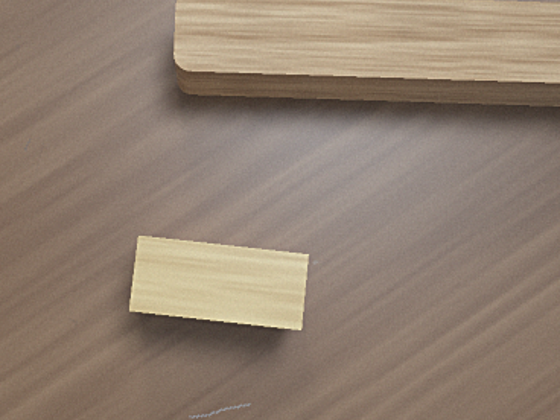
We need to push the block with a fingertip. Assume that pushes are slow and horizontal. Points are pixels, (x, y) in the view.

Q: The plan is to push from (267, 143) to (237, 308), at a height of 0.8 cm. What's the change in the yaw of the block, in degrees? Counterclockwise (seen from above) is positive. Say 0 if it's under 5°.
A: -47
